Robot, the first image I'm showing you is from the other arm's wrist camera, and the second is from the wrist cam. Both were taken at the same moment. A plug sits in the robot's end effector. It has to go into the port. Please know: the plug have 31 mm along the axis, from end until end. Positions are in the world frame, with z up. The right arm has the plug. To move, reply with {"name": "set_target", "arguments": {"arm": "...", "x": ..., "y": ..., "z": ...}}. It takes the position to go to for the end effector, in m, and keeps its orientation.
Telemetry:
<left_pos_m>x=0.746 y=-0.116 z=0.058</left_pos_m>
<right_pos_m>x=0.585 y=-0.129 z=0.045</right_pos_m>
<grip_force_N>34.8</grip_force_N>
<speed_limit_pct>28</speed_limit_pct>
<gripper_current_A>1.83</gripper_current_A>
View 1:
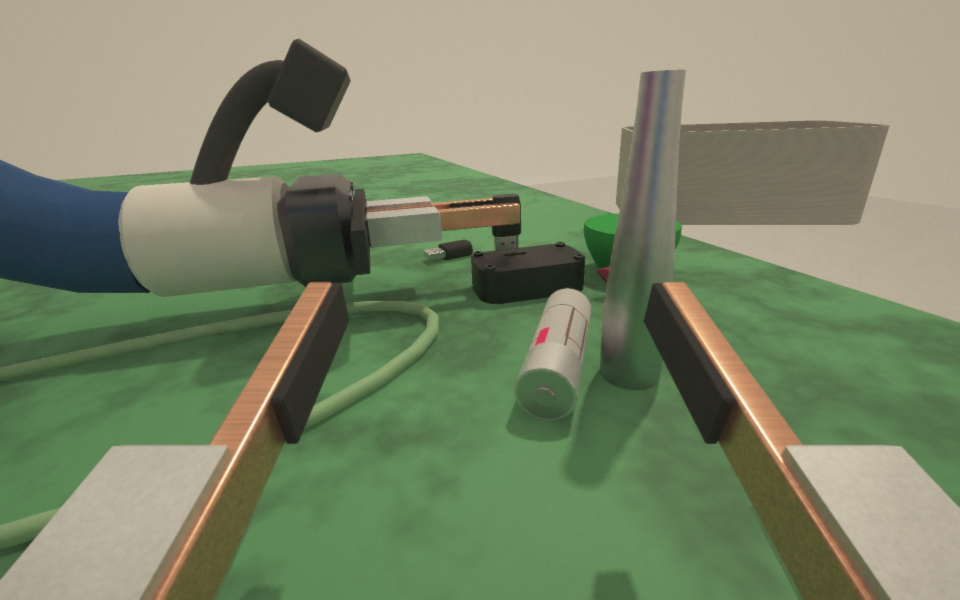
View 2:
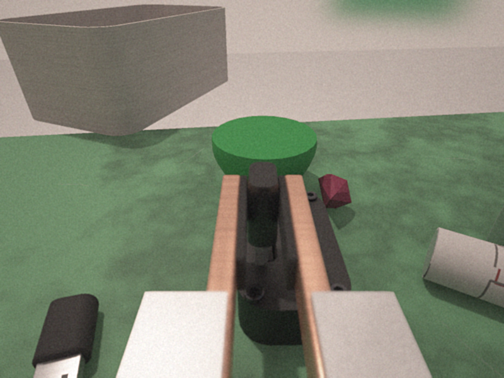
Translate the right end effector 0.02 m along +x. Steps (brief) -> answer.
Now at x=0.585 y=-0.129 z=0.045
Move by x=0.020 y=0.000 z=0.000
x: 0.585 + 0.020 = 0.605
y: -0.129 + 0.000 = -0.129
z: 0.045 + 0.000 = 0.045
=> {"name": "set_target", "arguments": {"arm": "right", "x": 0.605, "y": -0.129, "z": 0.045}}
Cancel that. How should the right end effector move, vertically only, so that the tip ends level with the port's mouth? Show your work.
Now at x=0.585 y=-0.129 z=0.045
Move by x=0.000 y=0.000 z=-0.003
x: 0.585 + 0.000 = 0.585
y: -0.129 + 0.000 = -0.129
z: 0.045 - 0.003 = 0.042
=> {"name": "set_target", "arguments": {"arm": "right", "x": 0.585, "y": -0.129, "z": 0.042}}
